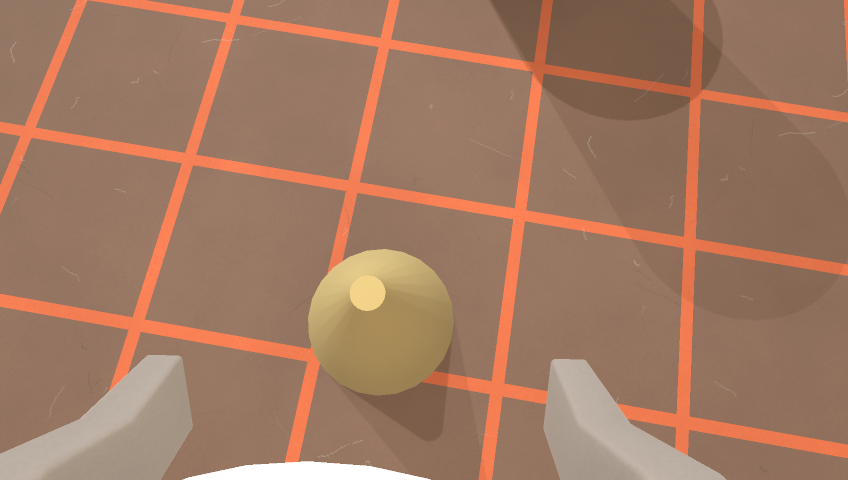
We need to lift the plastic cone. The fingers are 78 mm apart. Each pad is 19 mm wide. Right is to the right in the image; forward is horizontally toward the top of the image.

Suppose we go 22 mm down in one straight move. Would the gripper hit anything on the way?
No.
